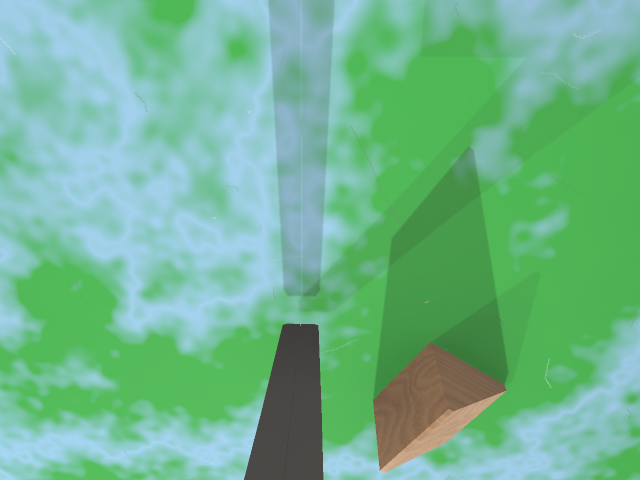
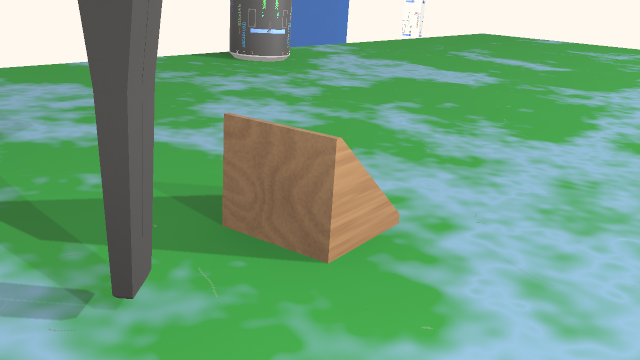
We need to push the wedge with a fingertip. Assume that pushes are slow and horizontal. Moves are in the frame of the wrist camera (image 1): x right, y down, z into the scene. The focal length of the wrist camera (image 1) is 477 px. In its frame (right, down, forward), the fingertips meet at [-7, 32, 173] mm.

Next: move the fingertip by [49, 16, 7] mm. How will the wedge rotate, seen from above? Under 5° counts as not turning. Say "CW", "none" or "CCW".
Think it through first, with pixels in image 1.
The push goes from [300, 327] to [431, 365].
In image 1, it goes mostly right.
The center of mass is at [432, 409]. Projected to the push's height, it's at [429, 396].
The push's line passes above the center of mass.
Pushing right, above the center of mass, turns it clockwise.
Answer: CW
